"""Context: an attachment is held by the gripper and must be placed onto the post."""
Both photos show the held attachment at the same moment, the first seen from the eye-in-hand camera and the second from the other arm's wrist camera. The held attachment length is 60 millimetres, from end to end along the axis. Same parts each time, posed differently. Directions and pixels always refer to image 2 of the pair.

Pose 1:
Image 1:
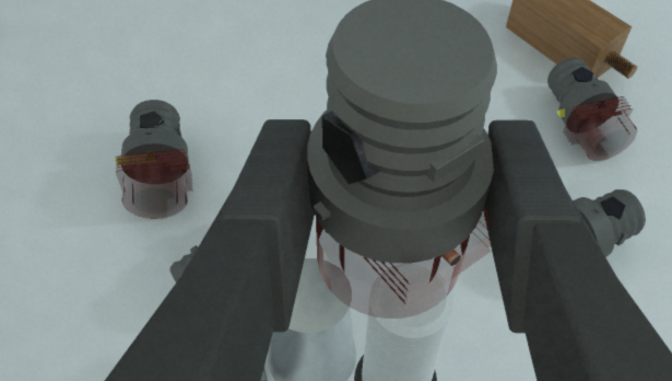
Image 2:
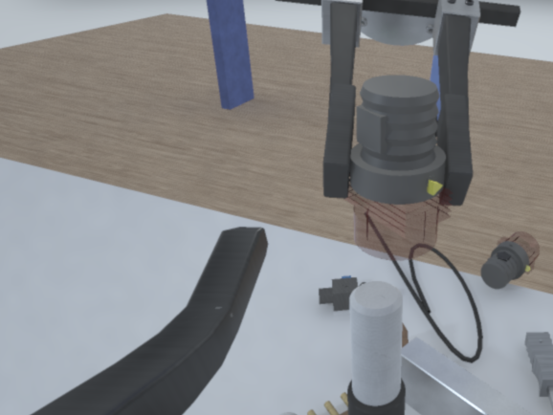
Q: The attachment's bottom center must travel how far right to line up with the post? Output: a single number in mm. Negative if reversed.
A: -7.3

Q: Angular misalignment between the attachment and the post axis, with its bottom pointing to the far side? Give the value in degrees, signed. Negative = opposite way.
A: 0

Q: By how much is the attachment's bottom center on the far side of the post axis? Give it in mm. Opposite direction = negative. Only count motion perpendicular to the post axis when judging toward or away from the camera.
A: +3.7

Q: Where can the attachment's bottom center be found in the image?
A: (395, 236)

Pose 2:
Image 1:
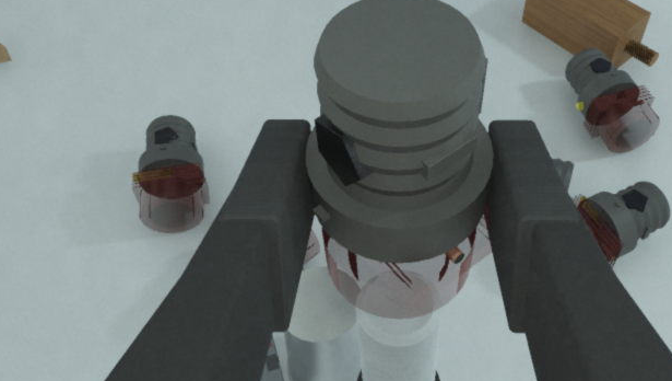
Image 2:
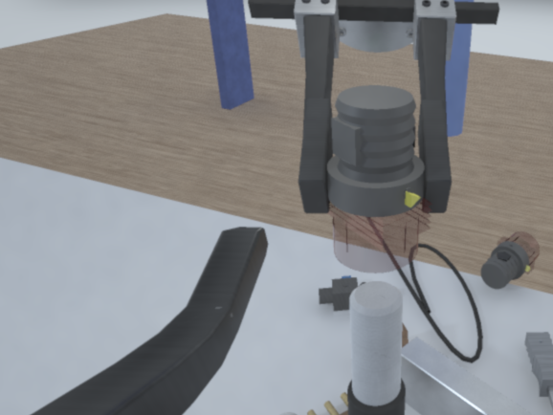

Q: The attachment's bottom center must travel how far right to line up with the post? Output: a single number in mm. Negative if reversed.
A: 0.0

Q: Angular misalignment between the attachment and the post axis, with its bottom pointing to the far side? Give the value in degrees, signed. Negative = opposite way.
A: 0

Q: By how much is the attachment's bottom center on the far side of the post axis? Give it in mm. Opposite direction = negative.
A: 0.0

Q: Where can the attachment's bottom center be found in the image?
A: (376, 248)

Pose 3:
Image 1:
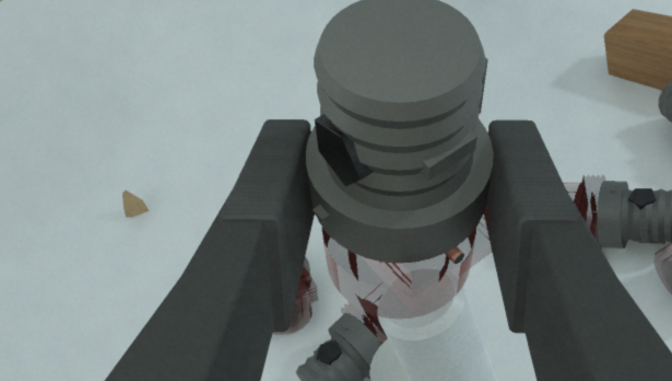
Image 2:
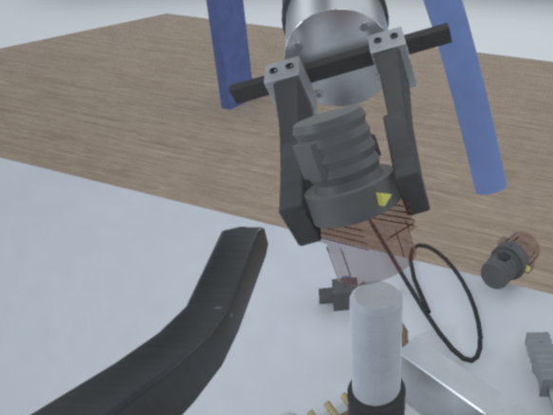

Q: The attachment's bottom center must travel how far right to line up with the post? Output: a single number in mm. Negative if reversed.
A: -0.2

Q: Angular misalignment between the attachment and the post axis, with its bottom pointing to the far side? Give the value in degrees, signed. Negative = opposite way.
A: -11

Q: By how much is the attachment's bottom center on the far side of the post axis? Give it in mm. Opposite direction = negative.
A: -0.2

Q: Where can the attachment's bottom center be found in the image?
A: (376, 264)

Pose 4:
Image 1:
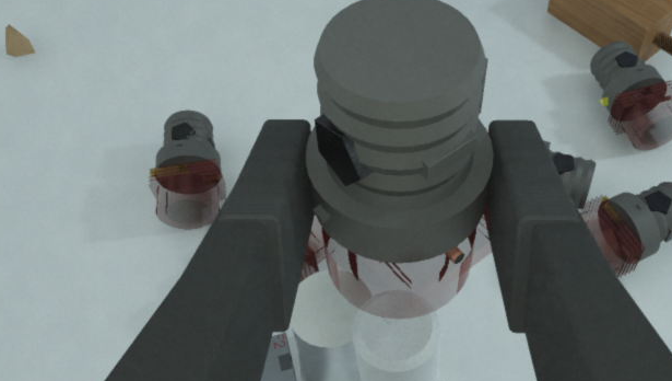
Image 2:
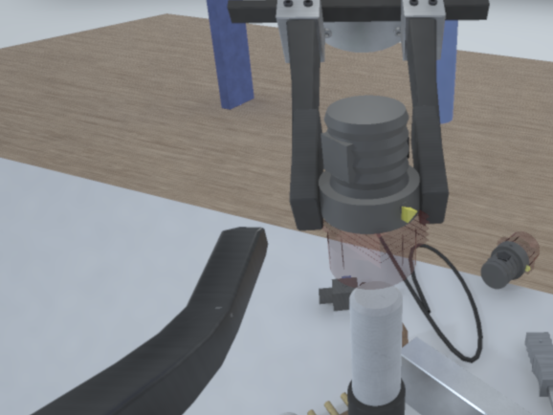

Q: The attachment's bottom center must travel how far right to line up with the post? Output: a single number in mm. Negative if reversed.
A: +1.1

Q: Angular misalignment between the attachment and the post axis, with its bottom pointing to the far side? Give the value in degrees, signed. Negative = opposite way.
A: +2

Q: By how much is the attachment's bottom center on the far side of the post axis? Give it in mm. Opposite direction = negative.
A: -7.2

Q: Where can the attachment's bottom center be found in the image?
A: (373, 261)

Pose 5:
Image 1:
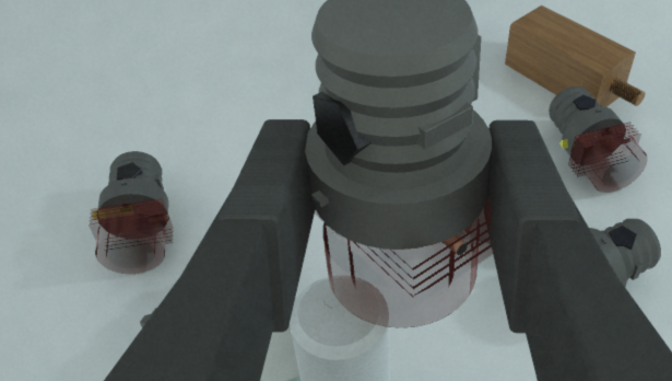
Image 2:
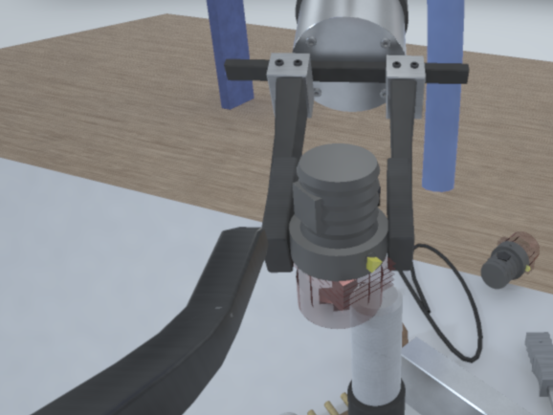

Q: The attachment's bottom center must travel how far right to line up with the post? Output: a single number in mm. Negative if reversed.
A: +13.8

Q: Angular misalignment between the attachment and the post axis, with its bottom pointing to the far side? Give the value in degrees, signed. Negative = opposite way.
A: +5

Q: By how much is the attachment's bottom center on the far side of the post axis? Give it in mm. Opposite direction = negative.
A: -6.8

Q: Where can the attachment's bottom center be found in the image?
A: (340, 297)

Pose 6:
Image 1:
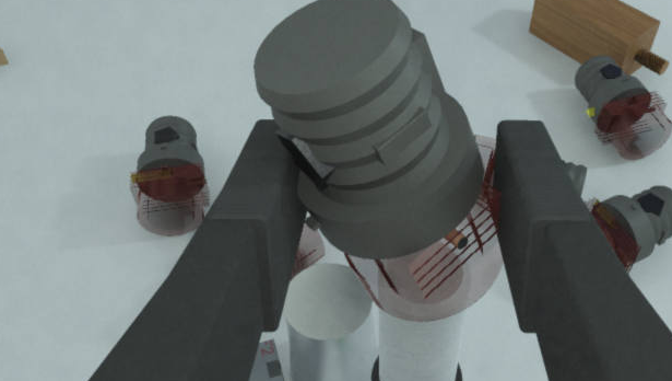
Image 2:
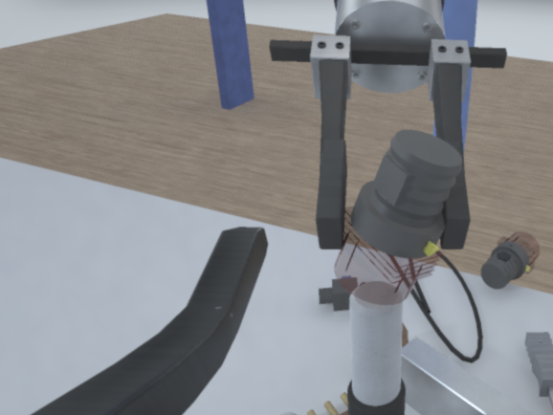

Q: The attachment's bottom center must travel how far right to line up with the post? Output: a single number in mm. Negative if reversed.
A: +1.3

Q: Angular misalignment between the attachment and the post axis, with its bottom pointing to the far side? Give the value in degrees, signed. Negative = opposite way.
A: +2

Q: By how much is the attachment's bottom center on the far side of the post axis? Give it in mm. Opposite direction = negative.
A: +1.6

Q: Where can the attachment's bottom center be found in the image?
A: (373, 276)
